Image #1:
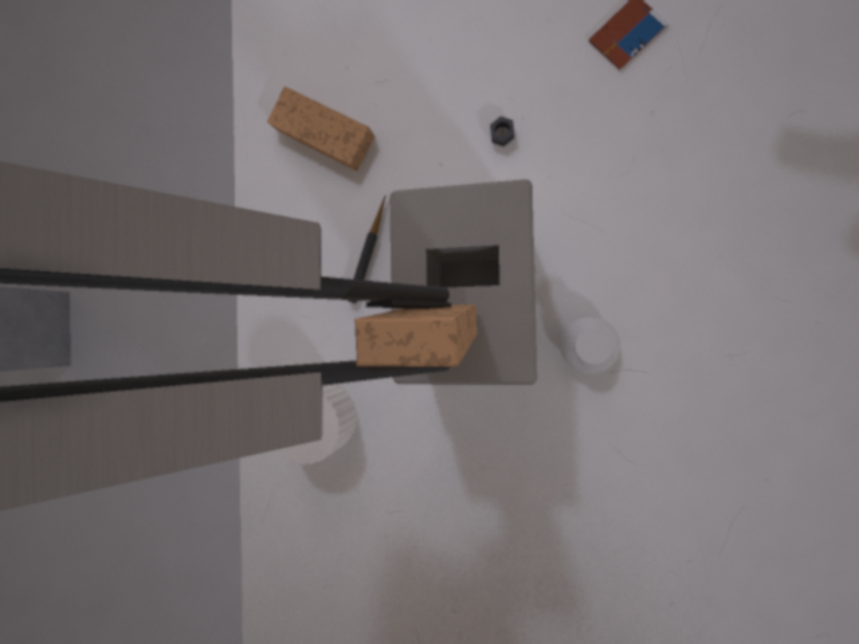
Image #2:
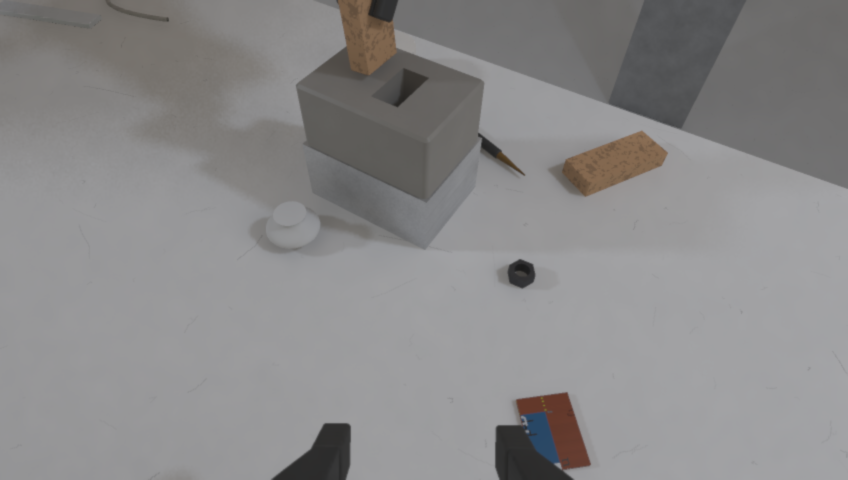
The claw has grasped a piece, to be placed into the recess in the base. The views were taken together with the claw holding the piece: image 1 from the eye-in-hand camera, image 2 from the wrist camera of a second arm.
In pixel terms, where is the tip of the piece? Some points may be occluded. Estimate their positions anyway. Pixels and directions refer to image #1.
[445, 319]

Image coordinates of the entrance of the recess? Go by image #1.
[462, 267]

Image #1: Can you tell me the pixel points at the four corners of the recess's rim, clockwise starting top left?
[425, 249], [499, 244], [500, 285], [426, 288]

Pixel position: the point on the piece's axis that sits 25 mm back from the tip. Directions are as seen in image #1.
[433, 326]

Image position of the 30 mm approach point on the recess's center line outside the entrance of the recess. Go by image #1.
[451, 252]

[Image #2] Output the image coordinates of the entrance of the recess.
[400, 86]

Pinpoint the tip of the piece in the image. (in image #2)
[374, 62]

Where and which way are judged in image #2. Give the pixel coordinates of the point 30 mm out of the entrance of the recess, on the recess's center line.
[399, 29]

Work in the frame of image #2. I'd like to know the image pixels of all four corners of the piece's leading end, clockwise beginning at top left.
[353, 71], [379, 50], [394, 54], [368, 75]

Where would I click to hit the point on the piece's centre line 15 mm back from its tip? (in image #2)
[370, 34]

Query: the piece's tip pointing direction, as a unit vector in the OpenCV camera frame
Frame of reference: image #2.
[0.07, 0.66, 0.75]

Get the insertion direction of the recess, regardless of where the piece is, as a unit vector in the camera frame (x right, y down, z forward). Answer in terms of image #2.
[-0.02, 0.62, 0.78]

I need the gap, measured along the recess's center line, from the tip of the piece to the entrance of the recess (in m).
0.0027

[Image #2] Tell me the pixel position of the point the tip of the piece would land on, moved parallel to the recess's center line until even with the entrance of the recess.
[374, 67]

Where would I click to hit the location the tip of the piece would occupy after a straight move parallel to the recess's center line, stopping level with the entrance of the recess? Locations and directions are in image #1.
[446, 319]

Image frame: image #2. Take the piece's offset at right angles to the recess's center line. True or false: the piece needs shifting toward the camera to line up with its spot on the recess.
True

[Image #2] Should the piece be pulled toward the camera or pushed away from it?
pulled

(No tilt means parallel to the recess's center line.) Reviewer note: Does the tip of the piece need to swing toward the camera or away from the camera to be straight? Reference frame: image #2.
The tip needs to swing 3° away from the camera.

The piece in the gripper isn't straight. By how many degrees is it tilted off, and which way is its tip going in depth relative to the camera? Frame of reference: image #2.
3°, tip toward the camera

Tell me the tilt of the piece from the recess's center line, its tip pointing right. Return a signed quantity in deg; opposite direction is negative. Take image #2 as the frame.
5

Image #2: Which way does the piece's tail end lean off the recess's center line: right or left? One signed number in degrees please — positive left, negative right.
5

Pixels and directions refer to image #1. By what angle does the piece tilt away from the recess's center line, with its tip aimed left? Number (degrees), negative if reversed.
0

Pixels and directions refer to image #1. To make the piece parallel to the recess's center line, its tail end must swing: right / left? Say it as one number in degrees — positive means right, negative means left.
0

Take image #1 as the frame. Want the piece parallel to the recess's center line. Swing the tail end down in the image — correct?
no

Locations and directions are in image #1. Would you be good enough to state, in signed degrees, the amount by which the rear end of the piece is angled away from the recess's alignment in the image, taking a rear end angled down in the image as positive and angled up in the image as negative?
+6°
